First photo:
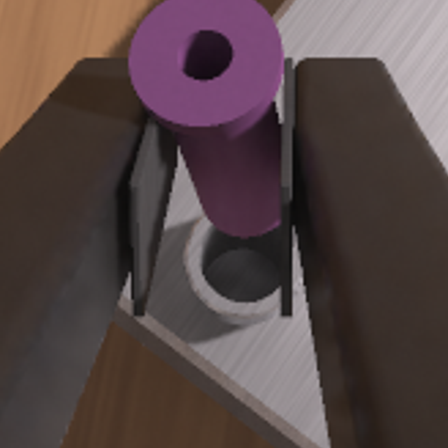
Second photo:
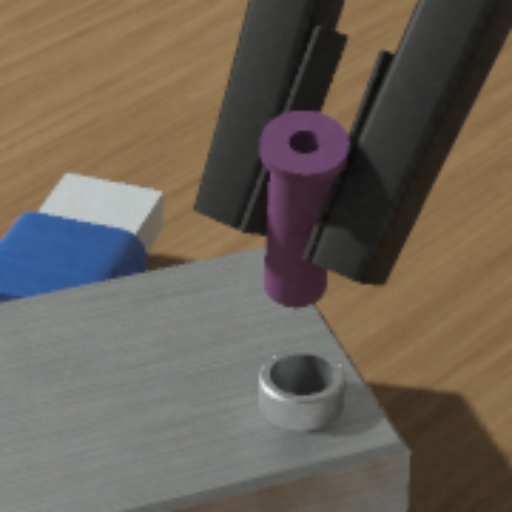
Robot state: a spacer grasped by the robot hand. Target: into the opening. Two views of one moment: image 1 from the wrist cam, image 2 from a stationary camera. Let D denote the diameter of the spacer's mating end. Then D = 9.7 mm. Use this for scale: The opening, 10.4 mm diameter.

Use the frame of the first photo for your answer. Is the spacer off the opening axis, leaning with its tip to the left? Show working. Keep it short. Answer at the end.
Tip at (247, 191)
30 mm back along its center line: (205, 55)
If it were straight, that would be at (253, 113)
The difference has a component of 48.8 px to the left
At about 11.94 px/mm, that's 48.8 / 11.94 = 4.1 mm
Its upper end leans asin(4.1 / 30) = 8° that way, so its tip points to the right
Answer: no
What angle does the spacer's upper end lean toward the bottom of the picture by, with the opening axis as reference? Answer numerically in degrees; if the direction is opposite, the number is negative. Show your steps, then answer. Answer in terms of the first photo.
Tip at (247, 191)
30 mm back along its center line: (205, 55)
If it were straight, that would be at (253, 113)
The difference has a component of 59.4 px toward the top of the picture
At about 11.58 px/mm, that's 59.4 / 11.58 = 5.1 mm
Its upper end leans asin(5.1 / 30) = 10° that way, so its tip points toward the bottom of the picture
Answer: -10
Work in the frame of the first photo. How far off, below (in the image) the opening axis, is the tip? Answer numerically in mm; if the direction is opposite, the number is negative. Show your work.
Tip at (247, 191), opening at (245, 255)
Gap along the axis ≈ 18.9 mm
Pushed straight in, it lands at (244, 227)
Its miss has a component of 28.2 px toward the top of the picture
Scale that way ≈ 8.98 px/mm
Offset = 28.2 / 8.98 = 3.1 mm
Answer: -3.1
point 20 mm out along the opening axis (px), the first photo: (248, 220)
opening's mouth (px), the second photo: (302, 374)
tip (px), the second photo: (295, 283)
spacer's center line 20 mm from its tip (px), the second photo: (301, 190)
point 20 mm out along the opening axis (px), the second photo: (305, 267)
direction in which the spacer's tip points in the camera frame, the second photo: [-0.07, 0.83, 0.55]
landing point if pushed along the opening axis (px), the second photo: (292, 385)
